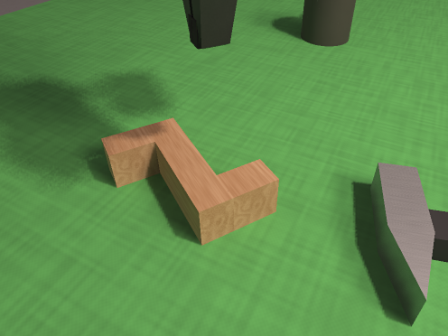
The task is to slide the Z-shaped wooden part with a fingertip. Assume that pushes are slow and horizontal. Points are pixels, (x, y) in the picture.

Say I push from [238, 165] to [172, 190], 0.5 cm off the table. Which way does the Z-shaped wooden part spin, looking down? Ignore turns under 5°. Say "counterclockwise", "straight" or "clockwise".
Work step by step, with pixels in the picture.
In the picture, it goes mostly left.
The center of mass is at [185, 174]. Projected to the push's height, it's at [187, 185].
The push's line passes through the center of mass.
Pushing left, through the center of mass, slides it with almost no turn.
Answer: straight
